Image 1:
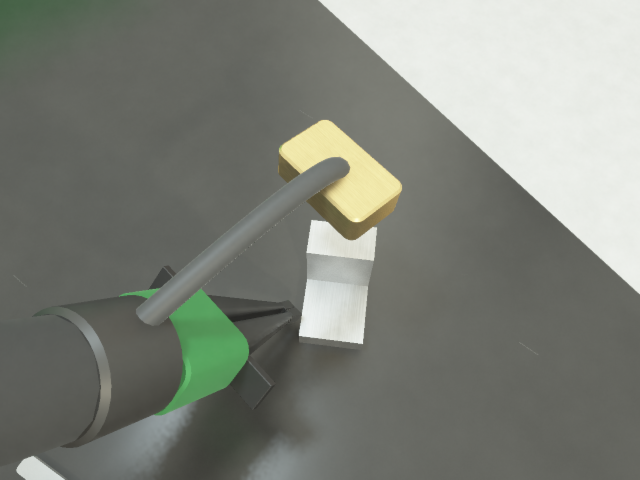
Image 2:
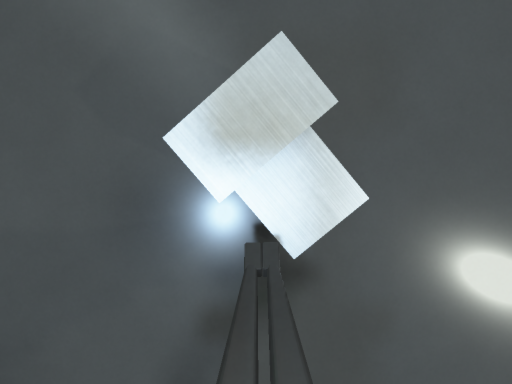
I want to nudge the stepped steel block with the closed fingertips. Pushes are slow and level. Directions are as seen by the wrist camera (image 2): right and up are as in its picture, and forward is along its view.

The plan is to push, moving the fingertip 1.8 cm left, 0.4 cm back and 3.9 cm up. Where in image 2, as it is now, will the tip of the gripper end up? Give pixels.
(225, 172)

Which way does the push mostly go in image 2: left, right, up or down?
up

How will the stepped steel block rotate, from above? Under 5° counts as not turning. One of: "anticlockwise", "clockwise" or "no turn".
clockwise
